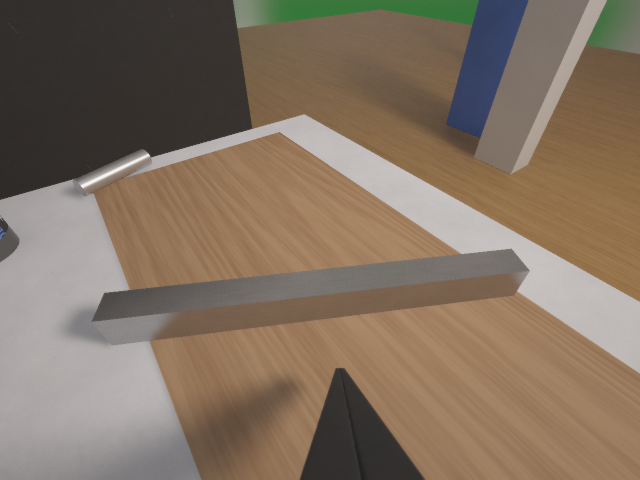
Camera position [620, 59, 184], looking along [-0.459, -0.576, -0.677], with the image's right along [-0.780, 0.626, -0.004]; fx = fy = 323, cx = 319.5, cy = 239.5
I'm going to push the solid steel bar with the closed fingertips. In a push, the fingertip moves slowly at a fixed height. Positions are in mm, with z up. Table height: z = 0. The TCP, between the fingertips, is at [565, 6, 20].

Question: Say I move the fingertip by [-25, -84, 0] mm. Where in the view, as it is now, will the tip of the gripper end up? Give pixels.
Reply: [287, 260]

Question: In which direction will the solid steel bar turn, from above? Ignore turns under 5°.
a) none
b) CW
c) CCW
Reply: b

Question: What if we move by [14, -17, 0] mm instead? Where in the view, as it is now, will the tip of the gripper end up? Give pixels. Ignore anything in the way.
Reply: [298, 366]

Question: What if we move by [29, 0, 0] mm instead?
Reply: [293, 412]
